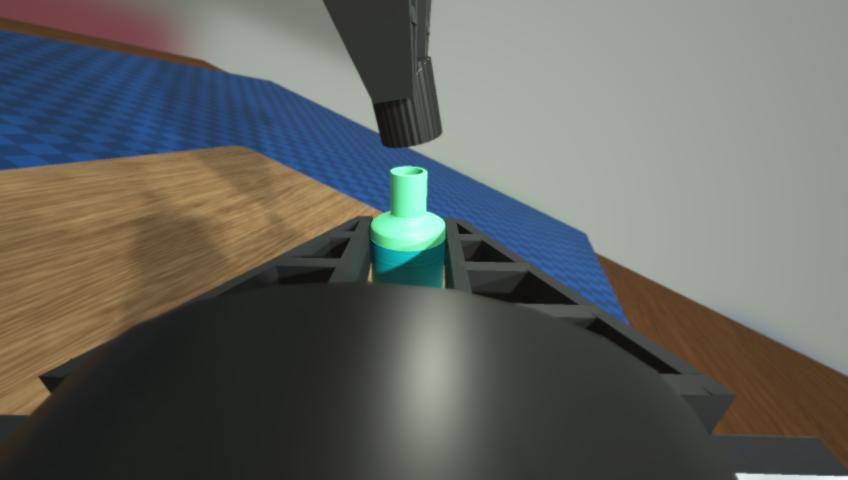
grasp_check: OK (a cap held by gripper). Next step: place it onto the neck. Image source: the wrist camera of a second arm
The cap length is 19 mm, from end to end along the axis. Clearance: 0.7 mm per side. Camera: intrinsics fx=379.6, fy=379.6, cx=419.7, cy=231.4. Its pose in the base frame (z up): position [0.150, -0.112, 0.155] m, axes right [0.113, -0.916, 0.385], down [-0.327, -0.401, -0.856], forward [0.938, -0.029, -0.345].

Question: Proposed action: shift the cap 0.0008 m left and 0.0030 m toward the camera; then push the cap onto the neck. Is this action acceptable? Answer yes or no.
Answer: No. Tilt the cap's rear end 11.9 degrees right and 5.3 degrees away from the camera, pivoting on its leading end. Then make that move, and guide it straight on.

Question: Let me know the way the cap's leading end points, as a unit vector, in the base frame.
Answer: [0.19, -0.52, -0.83]

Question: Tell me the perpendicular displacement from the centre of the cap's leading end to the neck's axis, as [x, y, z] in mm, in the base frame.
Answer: [-3.0, 0.3, -0.4]

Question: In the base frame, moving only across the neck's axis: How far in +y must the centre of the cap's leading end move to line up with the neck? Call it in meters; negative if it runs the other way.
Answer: 0.0003

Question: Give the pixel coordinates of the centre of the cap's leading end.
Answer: (412, 137)

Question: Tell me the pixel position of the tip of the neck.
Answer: (408, 170)

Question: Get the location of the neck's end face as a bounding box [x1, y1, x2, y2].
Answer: [390, 166, 426, 175]

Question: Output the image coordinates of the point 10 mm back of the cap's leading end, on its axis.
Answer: (404, 99)

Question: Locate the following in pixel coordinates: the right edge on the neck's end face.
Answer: (426, 171)

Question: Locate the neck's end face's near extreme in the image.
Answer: (408, 175)

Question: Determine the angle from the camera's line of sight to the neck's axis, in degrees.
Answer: 75.3 degrees

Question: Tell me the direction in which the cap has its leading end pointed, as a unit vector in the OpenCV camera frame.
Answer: [0.18, 0.86, 0.48]

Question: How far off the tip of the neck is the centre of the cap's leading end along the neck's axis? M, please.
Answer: 0.0085 m

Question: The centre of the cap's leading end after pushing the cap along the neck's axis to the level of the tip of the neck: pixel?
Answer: (411, 168)
